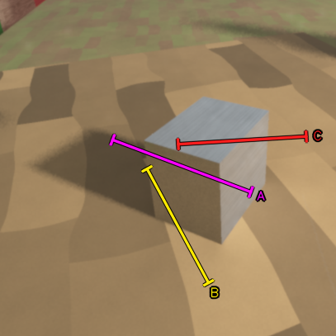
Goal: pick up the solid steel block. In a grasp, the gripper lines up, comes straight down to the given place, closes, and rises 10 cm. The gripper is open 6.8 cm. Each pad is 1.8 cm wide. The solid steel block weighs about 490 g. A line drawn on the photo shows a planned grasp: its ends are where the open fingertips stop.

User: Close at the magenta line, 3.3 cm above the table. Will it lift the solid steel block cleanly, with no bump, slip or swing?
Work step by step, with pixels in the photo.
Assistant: Open fingertips: [112, 139] and [250, 192]
Way in: clear.
The fingers overlap it by 0.7 cm from their tips.
Width at the pads: 3.3 cm
Once gripped, the pads press on it head-on.
Weight: about 490 g
Center of mass: [211, 164], 1.9 cm horizontally from the middle of where it's gripped
The pads can hold that.
Answer: Yes.
